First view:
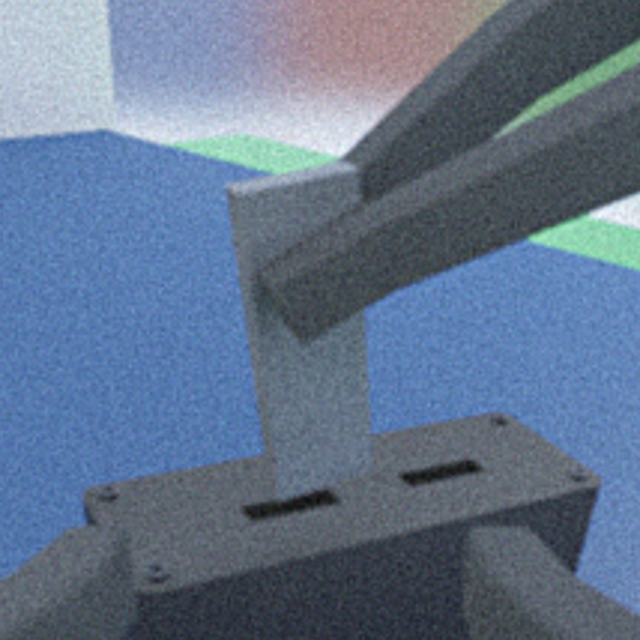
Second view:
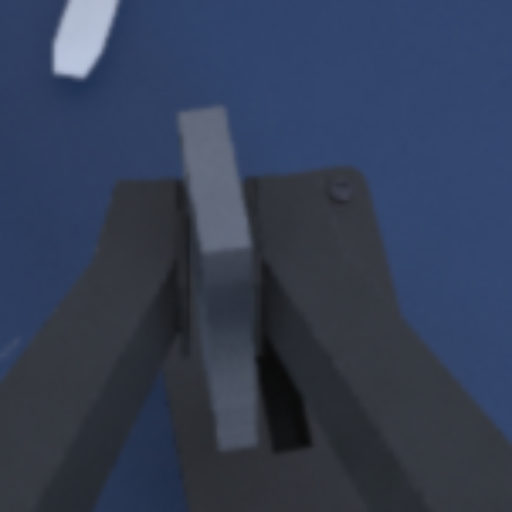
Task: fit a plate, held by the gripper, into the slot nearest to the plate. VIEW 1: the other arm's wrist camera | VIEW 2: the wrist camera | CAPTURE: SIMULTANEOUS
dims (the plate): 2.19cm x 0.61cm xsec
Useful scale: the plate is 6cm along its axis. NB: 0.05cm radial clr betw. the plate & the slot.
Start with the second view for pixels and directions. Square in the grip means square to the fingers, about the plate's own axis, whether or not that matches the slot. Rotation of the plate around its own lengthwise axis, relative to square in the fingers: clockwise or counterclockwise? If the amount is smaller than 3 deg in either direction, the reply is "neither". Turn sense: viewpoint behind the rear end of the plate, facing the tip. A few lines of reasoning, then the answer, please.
Across its tip, its midline runs from [209, 392] to [246, 386]
Square in the fingers, that would run from [209, 390] to [246, 388]
So it's rolled about 7° counterclockwise
Answer: Counterclockwise

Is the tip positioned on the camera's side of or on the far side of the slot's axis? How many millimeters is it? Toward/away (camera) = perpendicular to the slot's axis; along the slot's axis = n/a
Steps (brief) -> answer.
The second view: tip at [227, 389], slot at [280, 389]
The first view: tip at [321, 478], slot at [291, 504]
Let g be the gap along the axis, d the offset away from the second view's camera, and s the offset to the right in the second view
s ≈ -9.1 mm
In the second view it looks -1.3 mm out along the axis: 0.3 g + 0.95 d + 0.07 s = -1.3
In the first view it looks 6.0 mm out along the axis: 0.86 g - 0.1 d + 0.5 s = 6.0
Solving: g = 11.8 mm, d = -4.4 mm
Answer: Camera's side, 4.4 mm

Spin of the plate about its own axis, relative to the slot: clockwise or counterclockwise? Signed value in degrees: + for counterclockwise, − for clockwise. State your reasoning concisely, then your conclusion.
Across its tip, its midline runs from [209, 392] to [246, 386]
Matched to the slot, that would run from [209, 392] to [245, 386]
So it's rolled about 1° clockwise
Answer: -1

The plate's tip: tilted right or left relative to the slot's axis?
Right

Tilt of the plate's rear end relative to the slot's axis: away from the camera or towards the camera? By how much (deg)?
Away, 8 deg

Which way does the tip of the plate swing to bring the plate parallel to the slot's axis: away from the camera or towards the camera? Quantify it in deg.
Away, 8 deg
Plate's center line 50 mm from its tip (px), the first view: [298, 239]
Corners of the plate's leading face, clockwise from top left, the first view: [268, 486], [359, 456], [373, 469], [280, 501]
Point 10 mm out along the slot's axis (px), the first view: [292, 466]
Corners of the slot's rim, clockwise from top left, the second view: [248, 333], [287, 326], [313, 447], [273, 454]
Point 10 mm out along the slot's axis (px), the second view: [283, 372]
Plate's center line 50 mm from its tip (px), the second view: [216, 222]
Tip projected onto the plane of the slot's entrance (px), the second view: [227, 409]
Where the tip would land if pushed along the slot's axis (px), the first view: [318, 524]
